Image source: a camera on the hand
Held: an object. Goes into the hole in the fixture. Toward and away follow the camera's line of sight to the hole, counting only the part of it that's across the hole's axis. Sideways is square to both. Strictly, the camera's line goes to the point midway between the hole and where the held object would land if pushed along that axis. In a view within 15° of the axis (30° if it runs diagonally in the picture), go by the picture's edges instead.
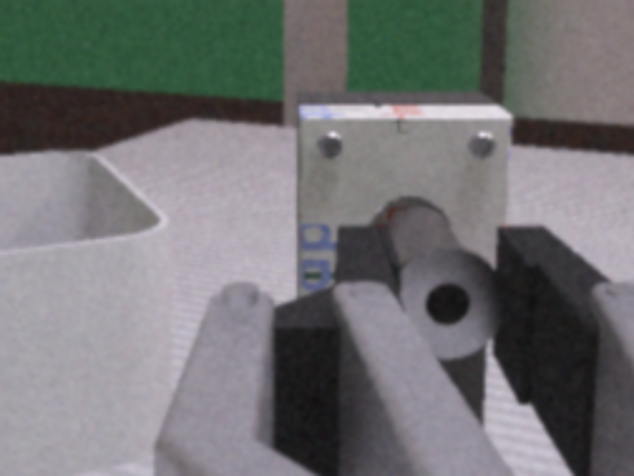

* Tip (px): (417, 240)
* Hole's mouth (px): (409, 237)
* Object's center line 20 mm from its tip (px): (435, 278)
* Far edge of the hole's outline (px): (425, 272)
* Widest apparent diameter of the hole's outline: 81 px
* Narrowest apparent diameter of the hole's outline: 77 px
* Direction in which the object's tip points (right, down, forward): [0.00, -0.18, 0.98]
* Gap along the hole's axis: 3.5 mm
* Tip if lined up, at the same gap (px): (412, 243)
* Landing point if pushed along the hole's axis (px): (415, 235)
